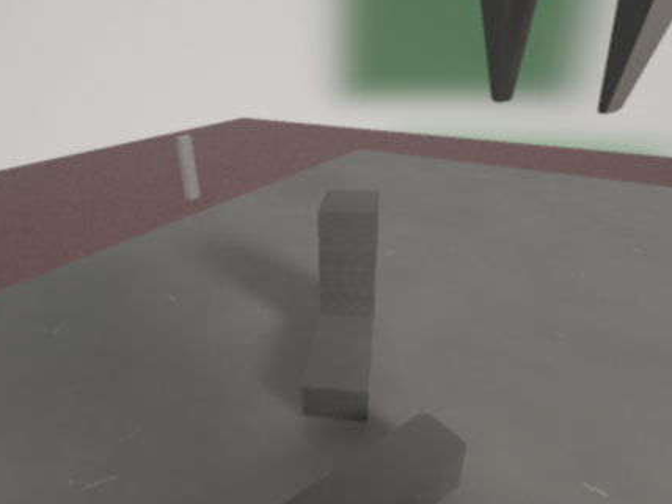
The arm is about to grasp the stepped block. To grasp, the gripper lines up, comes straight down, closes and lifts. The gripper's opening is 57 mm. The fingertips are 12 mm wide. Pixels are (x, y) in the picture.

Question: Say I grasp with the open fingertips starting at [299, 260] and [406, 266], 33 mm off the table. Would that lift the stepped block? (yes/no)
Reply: yes
